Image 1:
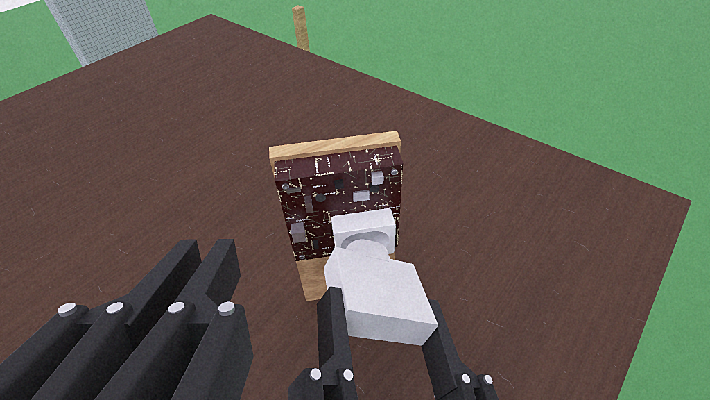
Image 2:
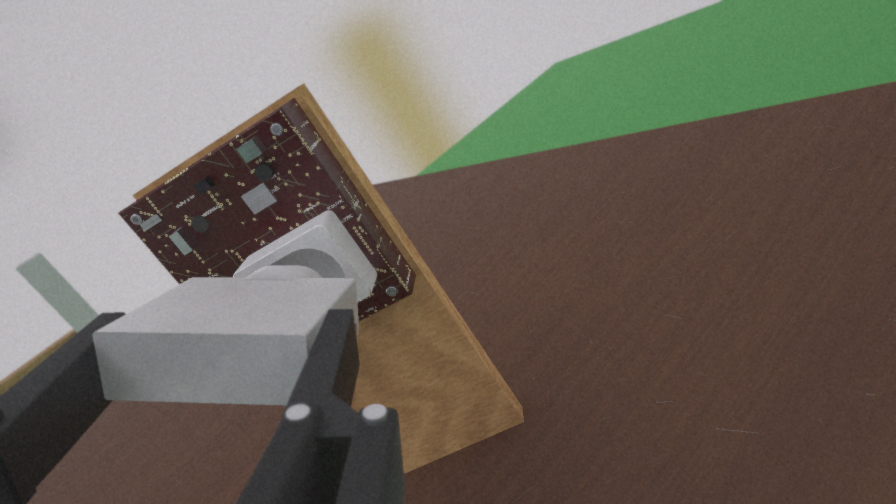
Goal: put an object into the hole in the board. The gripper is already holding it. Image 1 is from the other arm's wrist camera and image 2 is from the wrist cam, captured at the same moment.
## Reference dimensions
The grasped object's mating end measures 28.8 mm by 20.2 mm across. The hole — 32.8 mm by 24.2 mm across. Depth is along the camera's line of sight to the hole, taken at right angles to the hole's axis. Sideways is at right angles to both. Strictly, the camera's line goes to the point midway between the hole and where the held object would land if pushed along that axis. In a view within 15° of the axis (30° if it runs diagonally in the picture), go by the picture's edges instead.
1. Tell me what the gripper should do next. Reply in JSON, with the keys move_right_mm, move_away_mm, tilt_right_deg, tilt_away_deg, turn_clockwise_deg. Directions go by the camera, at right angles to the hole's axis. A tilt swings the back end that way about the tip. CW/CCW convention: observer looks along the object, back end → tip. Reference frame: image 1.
{"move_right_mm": 1.0, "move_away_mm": 2.3, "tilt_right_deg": -3, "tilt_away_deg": 10, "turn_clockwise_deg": -29}
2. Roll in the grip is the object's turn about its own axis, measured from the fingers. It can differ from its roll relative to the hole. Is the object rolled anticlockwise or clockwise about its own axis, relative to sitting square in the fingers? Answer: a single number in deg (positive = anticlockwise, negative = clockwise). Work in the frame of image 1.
0
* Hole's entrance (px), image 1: (365, 243)
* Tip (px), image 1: (365, 251)
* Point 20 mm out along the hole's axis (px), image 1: (370, 269)
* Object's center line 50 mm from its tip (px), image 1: (383, 314)
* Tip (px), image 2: (289, 292)
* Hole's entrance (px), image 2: (302, 285)
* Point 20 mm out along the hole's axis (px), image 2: (285, 313)
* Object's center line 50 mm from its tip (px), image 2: (220, 352)
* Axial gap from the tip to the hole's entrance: 7.9 mm
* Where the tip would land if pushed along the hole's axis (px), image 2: (295, 281)
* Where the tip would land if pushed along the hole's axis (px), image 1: (363, 242)
